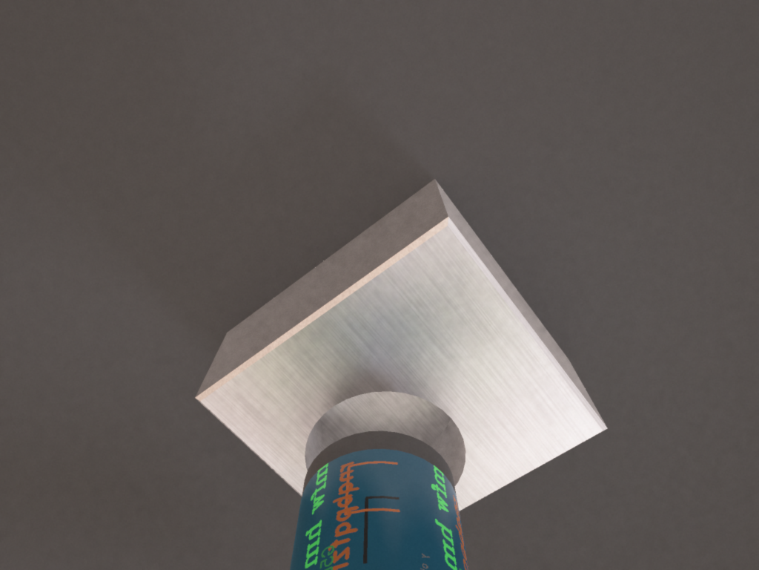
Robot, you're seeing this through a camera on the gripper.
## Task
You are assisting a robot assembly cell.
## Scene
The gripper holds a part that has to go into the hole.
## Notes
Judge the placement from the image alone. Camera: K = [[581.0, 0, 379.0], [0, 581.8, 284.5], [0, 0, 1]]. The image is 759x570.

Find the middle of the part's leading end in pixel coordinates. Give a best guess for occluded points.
(379, 485)
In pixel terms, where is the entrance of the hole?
(385, 458)
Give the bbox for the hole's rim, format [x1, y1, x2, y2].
[305, 391, 465, 518]
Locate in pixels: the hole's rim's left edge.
(305, 459)
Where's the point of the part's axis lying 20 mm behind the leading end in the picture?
(379, 556)
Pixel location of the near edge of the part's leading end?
(378, 432)
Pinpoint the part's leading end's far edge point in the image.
(379, 533)
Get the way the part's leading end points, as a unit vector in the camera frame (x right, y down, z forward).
[0.00, -0.41, 0.91]
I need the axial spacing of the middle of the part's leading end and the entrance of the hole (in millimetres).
11 mm
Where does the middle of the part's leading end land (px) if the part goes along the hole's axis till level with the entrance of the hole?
(379, 453)
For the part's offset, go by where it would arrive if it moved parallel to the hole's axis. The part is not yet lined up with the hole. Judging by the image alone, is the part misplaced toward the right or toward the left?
Toward the left
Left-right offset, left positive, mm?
2 mm
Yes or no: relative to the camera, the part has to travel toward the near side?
No
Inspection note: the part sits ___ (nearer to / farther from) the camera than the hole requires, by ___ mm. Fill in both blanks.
Nearer to, 2 mm
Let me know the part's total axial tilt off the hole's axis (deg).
0.2°
